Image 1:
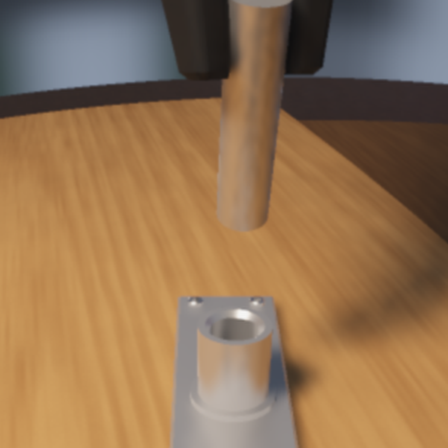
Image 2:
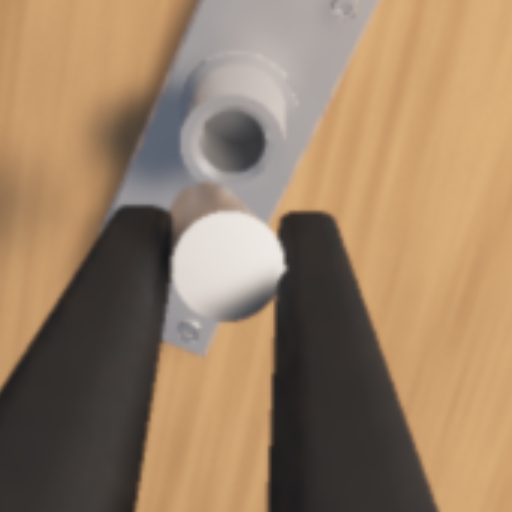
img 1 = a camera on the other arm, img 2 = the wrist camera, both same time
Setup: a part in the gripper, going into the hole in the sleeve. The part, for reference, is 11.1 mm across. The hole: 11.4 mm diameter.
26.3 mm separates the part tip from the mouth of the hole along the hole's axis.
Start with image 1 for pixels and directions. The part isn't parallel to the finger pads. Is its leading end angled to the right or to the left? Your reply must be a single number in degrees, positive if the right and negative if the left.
7
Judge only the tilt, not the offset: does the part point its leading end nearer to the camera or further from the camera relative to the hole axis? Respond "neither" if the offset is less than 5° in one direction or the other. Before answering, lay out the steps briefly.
If it were straight, the part would be seen about 68° from end-on
It's seen about 49° from end-on
Its back end leans 68 - 49 = 19° nearer to the camera, so its leading end points further from the camera
Final answer: Further
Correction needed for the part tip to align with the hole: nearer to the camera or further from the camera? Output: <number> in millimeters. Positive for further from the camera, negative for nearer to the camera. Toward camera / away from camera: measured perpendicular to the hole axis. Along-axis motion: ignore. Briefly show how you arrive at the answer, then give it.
Image 1: leading end at [242, 214], hole at [234, 324]
Image 2: leading end at [206, 220], hole at [232, 144]
Let g be the gap along the axis, d the offset away from image 1's camera, and s the offset to the right in image 1
s ≈ 1.0 mm
In image 1 it looks 24.3 mm out along the axis: 0.86 g + 0.51 d = 24.3
In image 2 it looks 11.5 mm out along the axis: 0.34 g + 0.9 d - 0.29 s = 11.5
Solving: g = 26.4 mm, d = 3.1 mm
Final answer: -3.1
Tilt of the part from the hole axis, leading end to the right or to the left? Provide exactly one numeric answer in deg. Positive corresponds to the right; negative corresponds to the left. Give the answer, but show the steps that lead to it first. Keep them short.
Leading end at [242, 214]
30 mm back along its center line: [251, 98]
If it were straight, that would be at [246, 79]
The difference has a component of 5.4 px to the right
At about 5.21 px/mm, that's 5.4 / 5.21 = 1.0 mm
Its back end leans asin(1.0 / 30) = 2° that way, so its leading end points to the left
Final answer: -2
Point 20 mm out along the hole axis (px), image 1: [236, 246]
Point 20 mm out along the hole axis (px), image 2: [224, 188]
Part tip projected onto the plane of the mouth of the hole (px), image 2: [218, 158]
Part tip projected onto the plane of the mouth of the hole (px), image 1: [239, 317]
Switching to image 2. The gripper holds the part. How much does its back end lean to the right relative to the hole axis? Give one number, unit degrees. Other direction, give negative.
4
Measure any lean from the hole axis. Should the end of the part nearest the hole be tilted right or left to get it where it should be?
right
